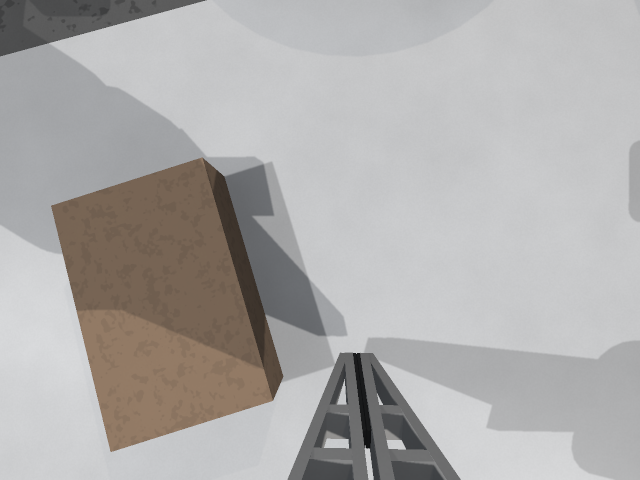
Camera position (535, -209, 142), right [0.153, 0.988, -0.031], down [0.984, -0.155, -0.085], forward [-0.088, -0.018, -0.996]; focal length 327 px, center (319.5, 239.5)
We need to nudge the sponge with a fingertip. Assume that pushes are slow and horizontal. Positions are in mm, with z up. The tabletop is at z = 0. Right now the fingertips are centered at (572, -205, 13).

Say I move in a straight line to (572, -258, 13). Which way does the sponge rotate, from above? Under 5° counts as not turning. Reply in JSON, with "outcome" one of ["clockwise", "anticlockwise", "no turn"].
{"outcome": "clockwise"}

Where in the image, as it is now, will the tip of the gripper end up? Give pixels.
(221, 382)

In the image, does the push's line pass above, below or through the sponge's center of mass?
Below it
